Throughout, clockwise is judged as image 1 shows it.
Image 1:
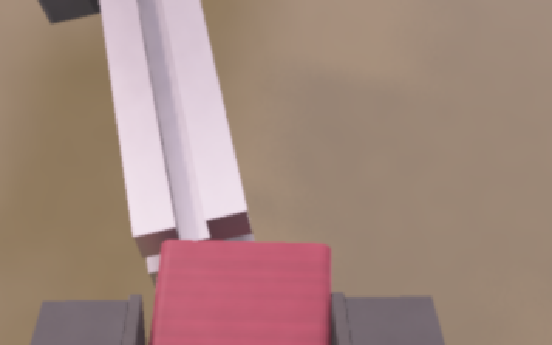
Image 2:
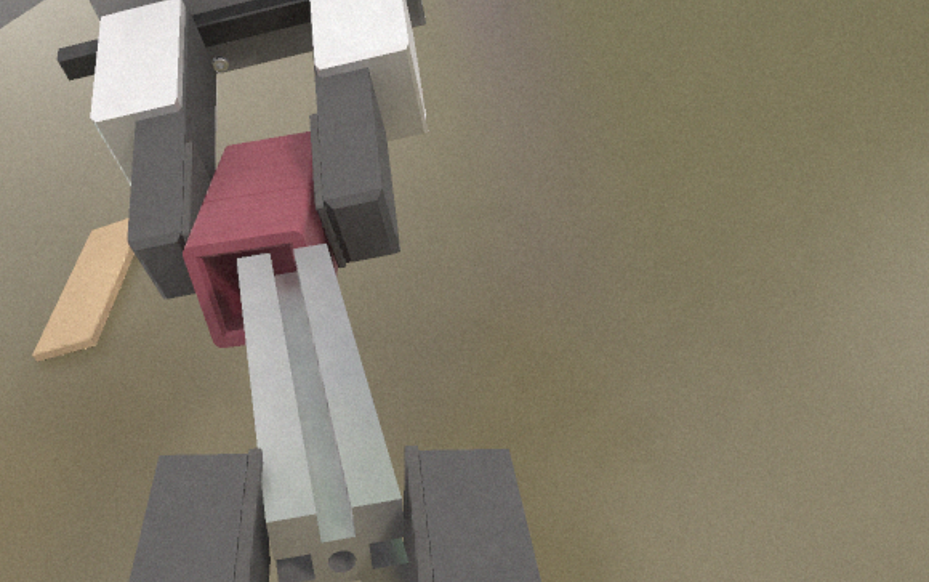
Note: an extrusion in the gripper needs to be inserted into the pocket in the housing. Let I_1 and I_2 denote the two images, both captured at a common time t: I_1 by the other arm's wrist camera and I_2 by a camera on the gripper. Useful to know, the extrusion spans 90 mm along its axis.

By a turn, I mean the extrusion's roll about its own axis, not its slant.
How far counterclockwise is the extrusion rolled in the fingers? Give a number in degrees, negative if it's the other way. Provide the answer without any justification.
-5.5
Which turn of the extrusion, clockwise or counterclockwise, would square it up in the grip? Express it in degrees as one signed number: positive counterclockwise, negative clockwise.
5.5
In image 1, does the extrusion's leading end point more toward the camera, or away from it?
toward
